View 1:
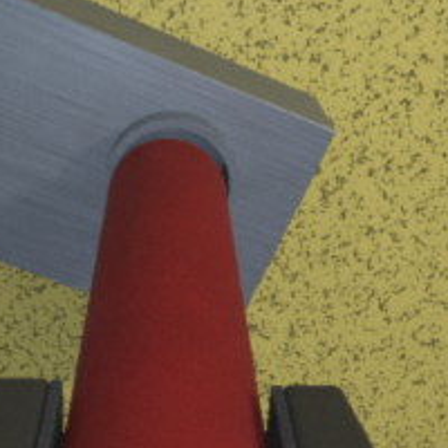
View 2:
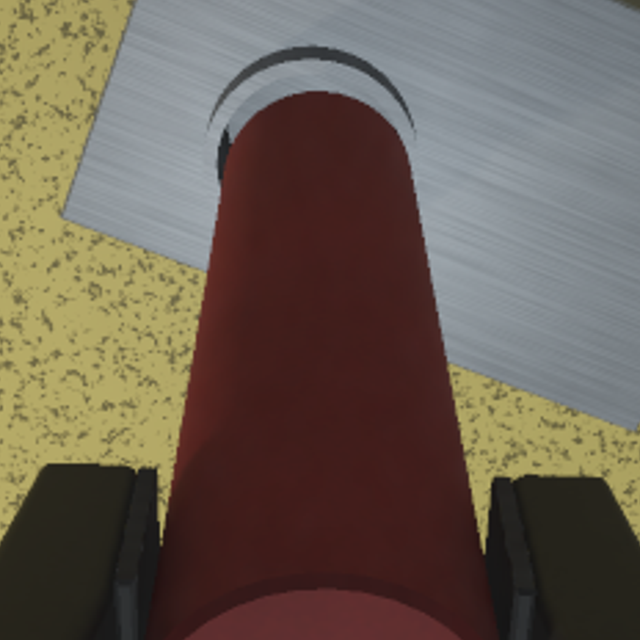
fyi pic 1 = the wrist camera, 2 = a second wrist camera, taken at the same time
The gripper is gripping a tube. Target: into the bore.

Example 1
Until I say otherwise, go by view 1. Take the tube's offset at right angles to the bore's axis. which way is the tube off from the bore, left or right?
left
